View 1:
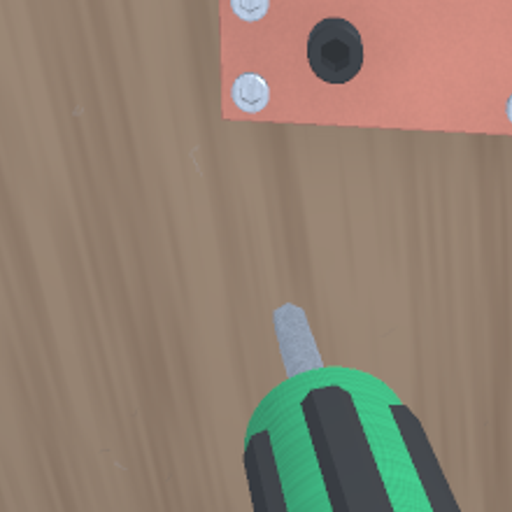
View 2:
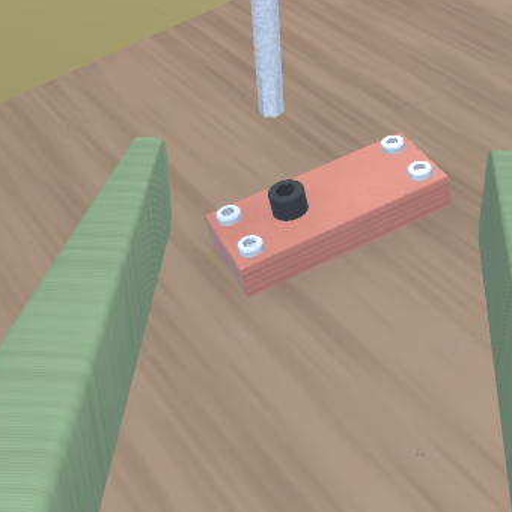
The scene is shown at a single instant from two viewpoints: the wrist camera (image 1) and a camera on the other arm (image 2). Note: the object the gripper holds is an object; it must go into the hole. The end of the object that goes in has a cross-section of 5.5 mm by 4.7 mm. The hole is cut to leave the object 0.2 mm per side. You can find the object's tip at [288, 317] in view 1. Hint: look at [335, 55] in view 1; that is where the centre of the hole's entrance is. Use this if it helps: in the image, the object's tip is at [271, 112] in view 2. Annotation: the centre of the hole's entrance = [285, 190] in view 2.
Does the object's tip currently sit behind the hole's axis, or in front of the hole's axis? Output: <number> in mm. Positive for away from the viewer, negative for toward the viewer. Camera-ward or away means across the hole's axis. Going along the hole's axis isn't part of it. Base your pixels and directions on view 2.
-30.9
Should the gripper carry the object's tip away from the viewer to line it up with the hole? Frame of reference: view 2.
yes
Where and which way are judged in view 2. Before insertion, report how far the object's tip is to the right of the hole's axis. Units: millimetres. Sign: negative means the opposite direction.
1.1
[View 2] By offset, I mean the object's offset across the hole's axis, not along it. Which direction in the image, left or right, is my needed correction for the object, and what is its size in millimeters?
Left, 1.1 mm
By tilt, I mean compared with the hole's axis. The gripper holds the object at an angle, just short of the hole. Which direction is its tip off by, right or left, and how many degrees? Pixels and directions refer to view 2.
Left, 8 degrees
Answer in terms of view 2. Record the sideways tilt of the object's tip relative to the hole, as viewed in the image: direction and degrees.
Left, 8°
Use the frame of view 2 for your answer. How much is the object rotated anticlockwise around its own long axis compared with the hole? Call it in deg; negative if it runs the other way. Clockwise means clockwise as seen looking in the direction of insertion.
2
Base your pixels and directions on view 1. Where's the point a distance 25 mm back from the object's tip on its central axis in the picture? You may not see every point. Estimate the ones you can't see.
[312, 392]
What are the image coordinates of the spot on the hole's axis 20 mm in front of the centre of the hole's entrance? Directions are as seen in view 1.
[338, 84]
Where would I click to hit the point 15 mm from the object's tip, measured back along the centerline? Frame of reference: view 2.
[267, 50]
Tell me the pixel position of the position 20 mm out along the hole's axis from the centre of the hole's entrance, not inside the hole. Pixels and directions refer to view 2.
[270, 128]
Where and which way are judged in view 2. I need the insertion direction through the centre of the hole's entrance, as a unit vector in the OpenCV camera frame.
[0.15, 0.80, 0.58]
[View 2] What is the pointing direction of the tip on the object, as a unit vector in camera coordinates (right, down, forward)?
[0.01, 0.85, 0.53]
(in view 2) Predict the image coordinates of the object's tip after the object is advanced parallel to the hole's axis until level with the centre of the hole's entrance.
[307, 263]
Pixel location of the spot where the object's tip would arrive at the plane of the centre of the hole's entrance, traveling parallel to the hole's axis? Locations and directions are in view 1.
[291, 219]
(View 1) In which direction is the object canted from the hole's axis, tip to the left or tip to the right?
left
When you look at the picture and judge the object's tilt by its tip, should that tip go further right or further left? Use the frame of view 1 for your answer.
The tip should go further right.
